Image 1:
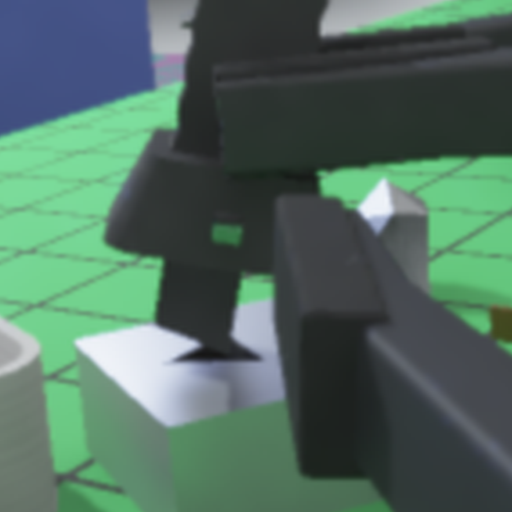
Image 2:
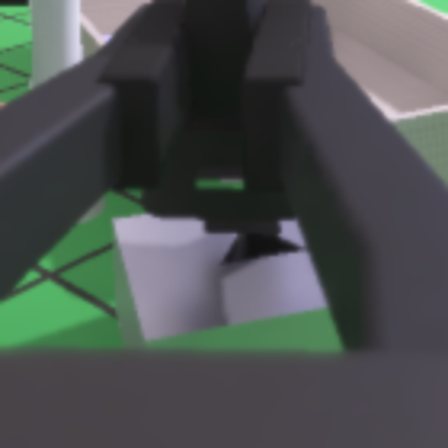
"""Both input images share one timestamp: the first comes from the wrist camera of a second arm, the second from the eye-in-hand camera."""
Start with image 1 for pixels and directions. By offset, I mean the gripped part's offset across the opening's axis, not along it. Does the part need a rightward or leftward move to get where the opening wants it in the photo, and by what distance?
Rightward, 2.1 mm
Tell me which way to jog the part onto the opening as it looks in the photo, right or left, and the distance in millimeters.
Right, 2.1 millimeters
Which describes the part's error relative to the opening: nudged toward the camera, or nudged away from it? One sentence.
It's nudged toward the camera.
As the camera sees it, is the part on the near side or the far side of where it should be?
the near side
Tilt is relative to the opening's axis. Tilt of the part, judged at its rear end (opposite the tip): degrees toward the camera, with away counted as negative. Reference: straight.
2°
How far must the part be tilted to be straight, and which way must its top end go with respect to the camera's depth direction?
2 degrees, top end away from the camera
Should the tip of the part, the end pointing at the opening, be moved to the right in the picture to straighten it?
Yes
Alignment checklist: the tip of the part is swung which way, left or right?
left
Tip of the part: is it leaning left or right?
Left.
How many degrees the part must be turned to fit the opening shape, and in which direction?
23° counterclockwise
